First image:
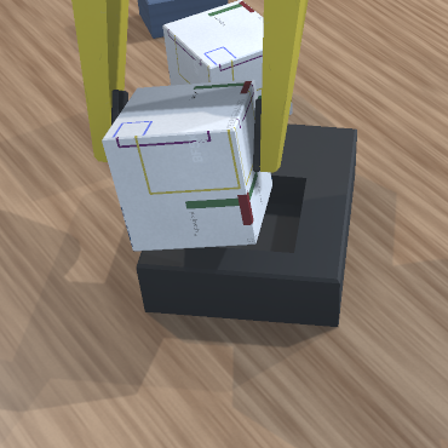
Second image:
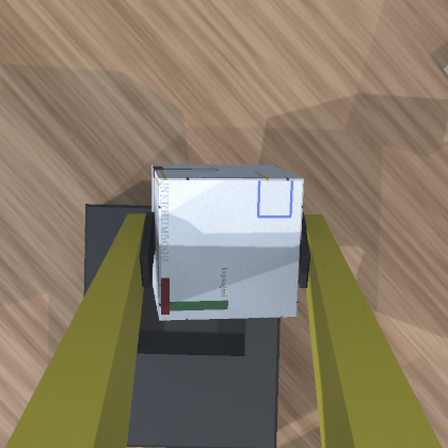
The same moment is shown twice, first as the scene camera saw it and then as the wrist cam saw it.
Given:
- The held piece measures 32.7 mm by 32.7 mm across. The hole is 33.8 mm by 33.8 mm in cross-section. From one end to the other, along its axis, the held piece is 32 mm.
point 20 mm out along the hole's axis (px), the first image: (241, 157)
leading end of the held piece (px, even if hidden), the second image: (212, 225)
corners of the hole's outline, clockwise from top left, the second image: (132, 238), (248, 241), (245, 356), (130, 353)
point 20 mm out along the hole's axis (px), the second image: (185, 302)
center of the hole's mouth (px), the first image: (245, 209)
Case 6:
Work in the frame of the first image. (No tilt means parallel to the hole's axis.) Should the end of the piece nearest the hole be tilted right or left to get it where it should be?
left
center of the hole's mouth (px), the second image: (189, 297)
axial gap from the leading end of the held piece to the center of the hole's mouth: 0.0153 m
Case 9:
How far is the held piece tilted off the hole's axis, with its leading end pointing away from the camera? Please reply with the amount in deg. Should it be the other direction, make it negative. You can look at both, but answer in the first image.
-14
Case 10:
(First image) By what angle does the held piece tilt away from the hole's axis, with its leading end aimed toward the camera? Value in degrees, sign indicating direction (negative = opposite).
14
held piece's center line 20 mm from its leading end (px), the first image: (191, 151)
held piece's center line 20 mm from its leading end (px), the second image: (223, 239)
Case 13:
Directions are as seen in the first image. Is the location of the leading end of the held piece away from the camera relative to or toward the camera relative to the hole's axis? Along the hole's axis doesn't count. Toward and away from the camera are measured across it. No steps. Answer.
toward
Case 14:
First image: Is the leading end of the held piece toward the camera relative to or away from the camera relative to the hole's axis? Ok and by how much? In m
0.0188 m toward
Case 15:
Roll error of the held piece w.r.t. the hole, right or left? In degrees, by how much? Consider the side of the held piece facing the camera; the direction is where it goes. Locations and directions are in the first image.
1° right
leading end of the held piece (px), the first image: (206, 217)
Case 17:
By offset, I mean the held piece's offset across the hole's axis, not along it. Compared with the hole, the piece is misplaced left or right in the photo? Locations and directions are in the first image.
Left
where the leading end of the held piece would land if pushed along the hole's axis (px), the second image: (213, 227)
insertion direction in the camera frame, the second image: [-0.01, -0.05, 1.00]
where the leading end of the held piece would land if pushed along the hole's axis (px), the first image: (211, 256)
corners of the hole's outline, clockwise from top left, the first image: (200, 169), (306, 177), (294, 253), (178, 244)
